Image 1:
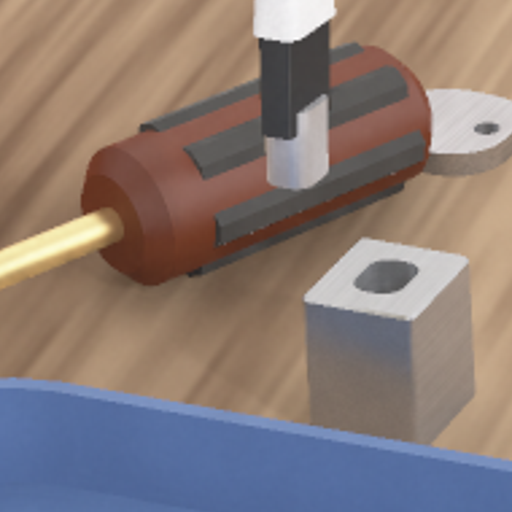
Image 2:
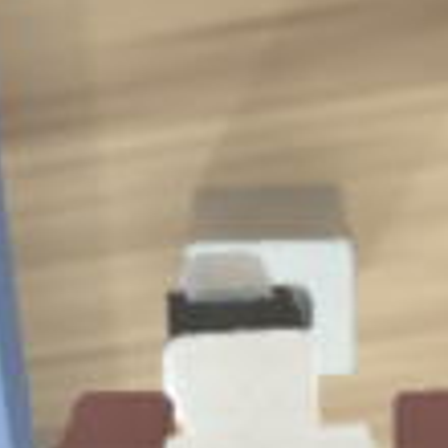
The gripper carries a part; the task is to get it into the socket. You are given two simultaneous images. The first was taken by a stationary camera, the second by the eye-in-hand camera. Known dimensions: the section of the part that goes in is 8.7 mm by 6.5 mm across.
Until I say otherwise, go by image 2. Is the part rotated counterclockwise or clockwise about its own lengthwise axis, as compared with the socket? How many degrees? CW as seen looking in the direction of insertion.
0°

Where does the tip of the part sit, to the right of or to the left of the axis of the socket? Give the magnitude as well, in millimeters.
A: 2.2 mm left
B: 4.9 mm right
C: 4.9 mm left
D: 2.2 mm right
C

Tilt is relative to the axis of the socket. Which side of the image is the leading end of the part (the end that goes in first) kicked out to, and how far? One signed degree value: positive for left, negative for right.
5°

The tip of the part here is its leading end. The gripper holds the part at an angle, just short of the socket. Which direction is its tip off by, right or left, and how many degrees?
Left, 5 degrees

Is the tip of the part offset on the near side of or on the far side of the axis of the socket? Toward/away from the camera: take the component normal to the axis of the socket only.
near side

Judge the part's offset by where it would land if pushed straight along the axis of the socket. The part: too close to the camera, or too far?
Too close
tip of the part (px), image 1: [297, 176]
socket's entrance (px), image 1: [386, 276]
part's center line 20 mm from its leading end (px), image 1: [294, 31]
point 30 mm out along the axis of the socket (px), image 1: [374, 69]
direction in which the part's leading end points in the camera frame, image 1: [-0.01, 0.90, 0.43]
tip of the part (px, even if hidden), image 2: [223, 281]
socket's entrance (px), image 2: [271, 312]
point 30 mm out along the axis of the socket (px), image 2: [274, 435]
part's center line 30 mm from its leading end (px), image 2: [249, 413]
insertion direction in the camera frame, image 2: [-0.04, -0.34, 0.94]
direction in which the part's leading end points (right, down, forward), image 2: [-0.13, -0.33, 0.93]
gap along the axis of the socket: 15.1 mm
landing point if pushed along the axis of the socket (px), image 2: [226, 230]
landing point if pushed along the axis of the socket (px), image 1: [304, 280]

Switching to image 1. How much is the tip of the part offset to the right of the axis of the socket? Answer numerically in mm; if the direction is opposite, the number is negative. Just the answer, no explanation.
-10.6

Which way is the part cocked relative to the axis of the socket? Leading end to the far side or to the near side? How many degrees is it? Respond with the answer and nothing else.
near side, 4°

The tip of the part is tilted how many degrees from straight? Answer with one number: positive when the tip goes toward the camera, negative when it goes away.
+4°
